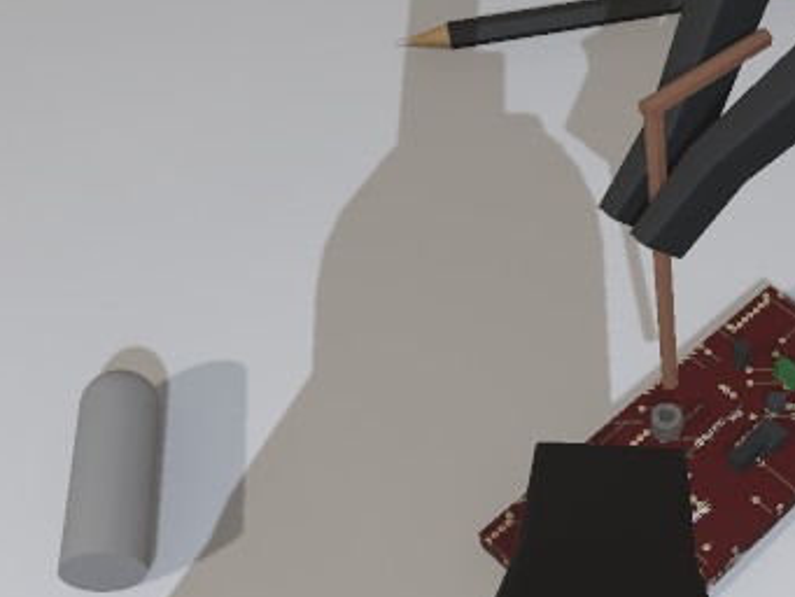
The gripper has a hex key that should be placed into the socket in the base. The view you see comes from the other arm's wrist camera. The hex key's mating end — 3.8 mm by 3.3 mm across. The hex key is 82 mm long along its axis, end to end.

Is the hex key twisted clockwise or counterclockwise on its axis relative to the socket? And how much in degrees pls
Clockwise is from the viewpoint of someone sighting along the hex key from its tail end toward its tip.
Hard to tell from this view: somewhere between 14.0 deg clockwise and 27.0 deg counterclockwise. A closer look or another angle would help.
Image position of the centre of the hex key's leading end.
(670, 384)
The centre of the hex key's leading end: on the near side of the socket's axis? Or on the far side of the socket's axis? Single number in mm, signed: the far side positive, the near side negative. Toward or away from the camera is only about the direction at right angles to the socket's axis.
-1.9
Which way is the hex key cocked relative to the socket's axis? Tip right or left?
Right
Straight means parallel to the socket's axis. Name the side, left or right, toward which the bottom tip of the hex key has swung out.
right
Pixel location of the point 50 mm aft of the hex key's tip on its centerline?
(660, 226)
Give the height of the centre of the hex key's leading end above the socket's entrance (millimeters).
15.9 mm
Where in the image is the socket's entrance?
(666, 415)
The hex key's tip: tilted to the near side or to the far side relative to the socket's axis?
Near side
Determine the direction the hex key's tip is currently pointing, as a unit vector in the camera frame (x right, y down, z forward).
[0.07, 0.64, 0.77]
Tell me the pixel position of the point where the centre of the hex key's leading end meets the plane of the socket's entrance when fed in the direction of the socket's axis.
(669, 422)
